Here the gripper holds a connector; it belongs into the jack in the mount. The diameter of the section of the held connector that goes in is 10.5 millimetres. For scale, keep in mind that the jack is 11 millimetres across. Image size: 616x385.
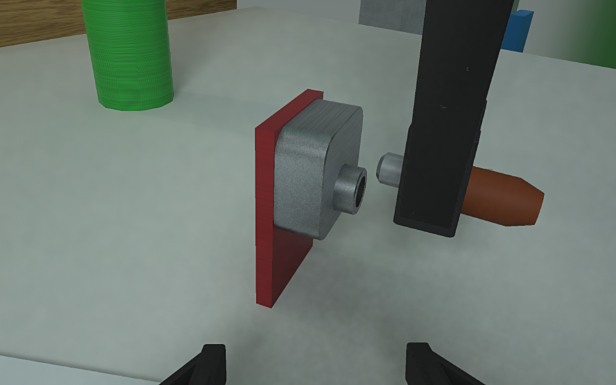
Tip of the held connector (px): (380, 166)
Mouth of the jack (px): (360, 191)
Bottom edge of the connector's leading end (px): (377, 177)
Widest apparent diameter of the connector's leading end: 22 px
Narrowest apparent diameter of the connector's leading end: 5 px
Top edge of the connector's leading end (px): (383, 155)
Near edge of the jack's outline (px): (357, 191)
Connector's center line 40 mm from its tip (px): (508, 201)
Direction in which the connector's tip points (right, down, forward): [-0.89, -0.28, 0.37]
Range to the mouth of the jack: 16.1 cm
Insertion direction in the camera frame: [-0.92, -0.23, 0.30]
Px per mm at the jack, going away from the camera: 0.6
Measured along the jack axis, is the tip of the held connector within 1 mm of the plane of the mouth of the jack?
No
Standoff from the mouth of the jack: 5 mm
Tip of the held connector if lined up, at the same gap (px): (375, 195)
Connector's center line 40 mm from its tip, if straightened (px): (510, 194)
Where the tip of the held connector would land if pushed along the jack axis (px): (364, 163)
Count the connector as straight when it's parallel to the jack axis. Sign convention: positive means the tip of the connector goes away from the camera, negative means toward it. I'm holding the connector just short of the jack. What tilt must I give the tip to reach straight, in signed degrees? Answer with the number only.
-4
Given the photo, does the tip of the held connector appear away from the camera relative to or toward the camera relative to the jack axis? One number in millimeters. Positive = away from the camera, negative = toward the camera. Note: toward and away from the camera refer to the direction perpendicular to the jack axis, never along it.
-5
